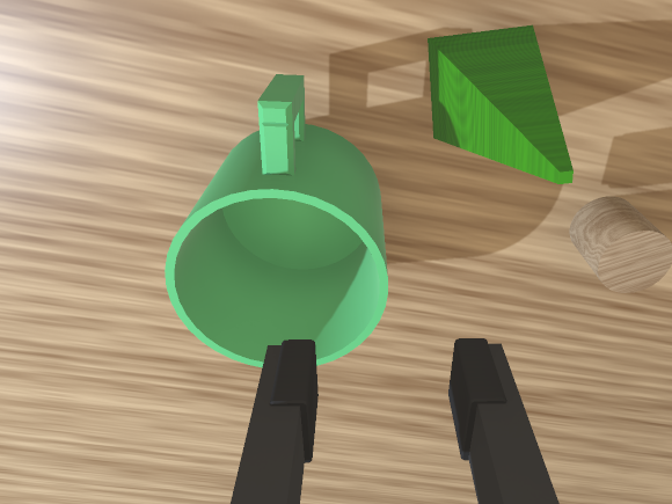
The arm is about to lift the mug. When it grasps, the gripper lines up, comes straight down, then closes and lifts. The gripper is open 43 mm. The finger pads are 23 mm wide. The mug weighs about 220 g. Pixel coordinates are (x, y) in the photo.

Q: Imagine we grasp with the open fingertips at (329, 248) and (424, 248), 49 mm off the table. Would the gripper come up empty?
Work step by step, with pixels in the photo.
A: Way in: clear.
The fingers overlap it by 29 mm from their tips.
Width at the pads: 5 mm
Once gripped, the pads press on it about 10° from head-on.
Weight: about 220 g
Center of mass: (291, 221), 41 mm horizontally from the middle of where it's gripped
The pads can hold that.
Answer: No
